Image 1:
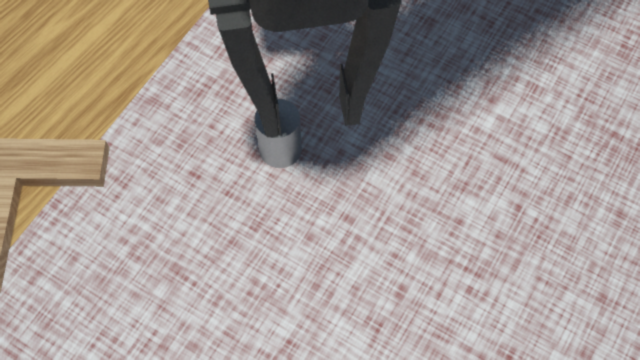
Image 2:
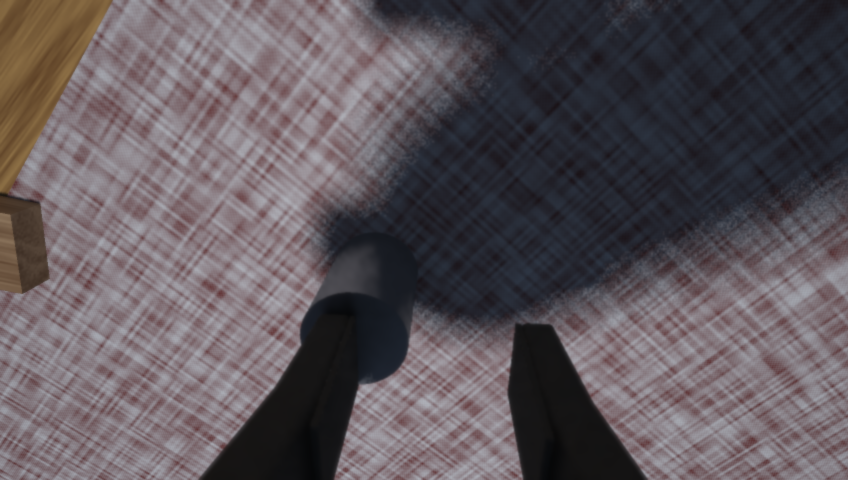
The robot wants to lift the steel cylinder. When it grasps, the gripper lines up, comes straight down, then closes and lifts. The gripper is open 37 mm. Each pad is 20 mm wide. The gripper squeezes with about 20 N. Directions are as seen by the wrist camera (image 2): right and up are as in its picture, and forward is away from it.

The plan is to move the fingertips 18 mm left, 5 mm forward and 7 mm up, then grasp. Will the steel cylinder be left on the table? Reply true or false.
false

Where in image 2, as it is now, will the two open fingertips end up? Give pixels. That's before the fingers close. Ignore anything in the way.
[289, 320] and [435, 327]

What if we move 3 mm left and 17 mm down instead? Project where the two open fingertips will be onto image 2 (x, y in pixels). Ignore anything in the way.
[345, 423] and [498, 431]

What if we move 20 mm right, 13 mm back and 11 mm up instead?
[440, 314] and [615, 322]

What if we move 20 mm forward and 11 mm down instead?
[367, 374] and [497, 380]
